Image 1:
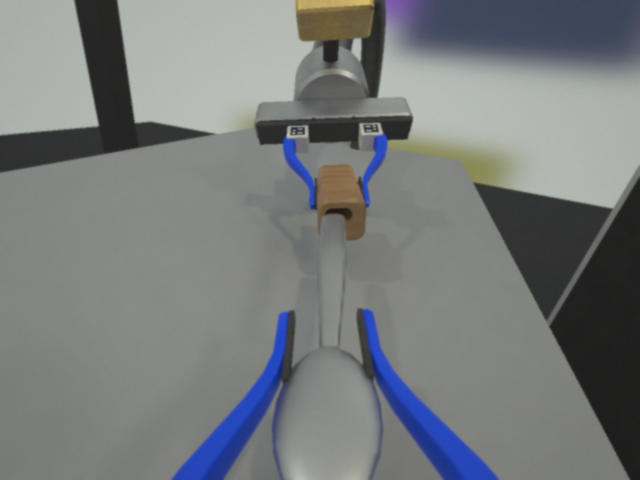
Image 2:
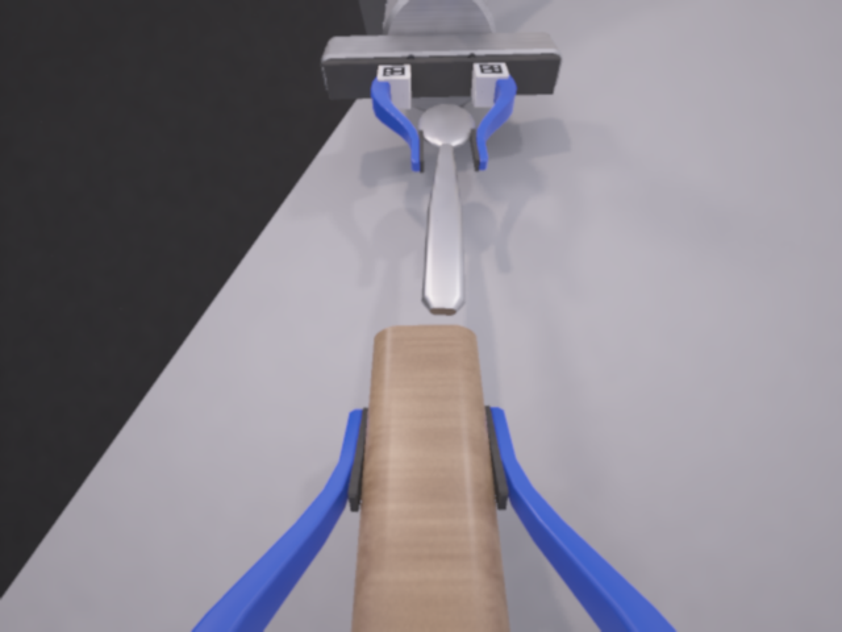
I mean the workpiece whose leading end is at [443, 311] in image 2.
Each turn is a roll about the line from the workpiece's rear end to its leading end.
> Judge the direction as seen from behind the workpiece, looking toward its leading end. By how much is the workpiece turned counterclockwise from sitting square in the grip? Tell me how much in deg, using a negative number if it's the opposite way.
1
